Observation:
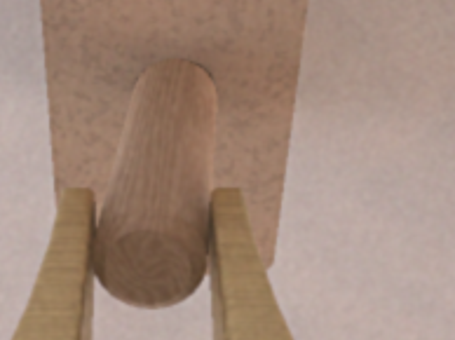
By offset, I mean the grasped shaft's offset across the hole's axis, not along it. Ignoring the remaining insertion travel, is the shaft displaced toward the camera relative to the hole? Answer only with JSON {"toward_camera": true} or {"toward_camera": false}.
{"toward_camera": true}
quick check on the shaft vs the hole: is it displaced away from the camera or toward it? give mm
toward the camera, 2.2 mm
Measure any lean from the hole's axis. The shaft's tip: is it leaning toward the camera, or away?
away
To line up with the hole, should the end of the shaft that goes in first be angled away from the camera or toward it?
toward
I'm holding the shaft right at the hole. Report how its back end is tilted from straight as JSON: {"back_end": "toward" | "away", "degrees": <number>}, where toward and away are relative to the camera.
{"back_end": "toward", "degrees": 15}
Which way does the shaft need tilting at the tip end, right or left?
Left
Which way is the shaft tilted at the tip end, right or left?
Right
